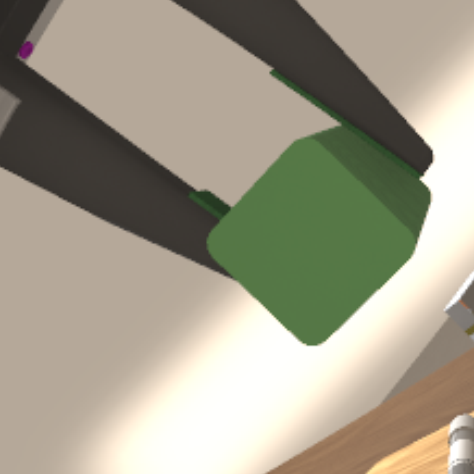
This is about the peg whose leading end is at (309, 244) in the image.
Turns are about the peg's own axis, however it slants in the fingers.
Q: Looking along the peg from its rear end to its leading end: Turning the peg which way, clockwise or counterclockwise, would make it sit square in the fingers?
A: Clockwise
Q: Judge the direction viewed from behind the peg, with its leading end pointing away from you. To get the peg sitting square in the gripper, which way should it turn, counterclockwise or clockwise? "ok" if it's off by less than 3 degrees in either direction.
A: Clockwise
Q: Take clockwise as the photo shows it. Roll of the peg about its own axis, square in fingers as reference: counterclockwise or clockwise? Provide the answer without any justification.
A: Clockwise
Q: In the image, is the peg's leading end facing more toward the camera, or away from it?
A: Toward
